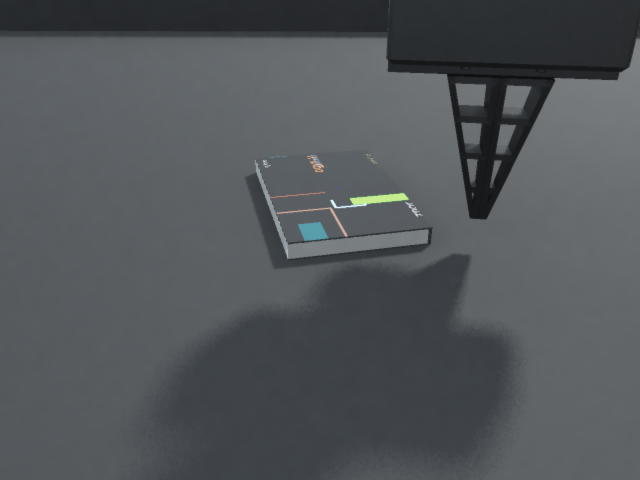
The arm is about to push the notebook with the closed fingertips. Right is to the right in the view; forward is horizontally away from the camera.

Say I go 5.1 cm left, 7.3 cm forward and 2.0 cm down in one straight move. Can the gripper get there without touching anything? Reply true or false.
false
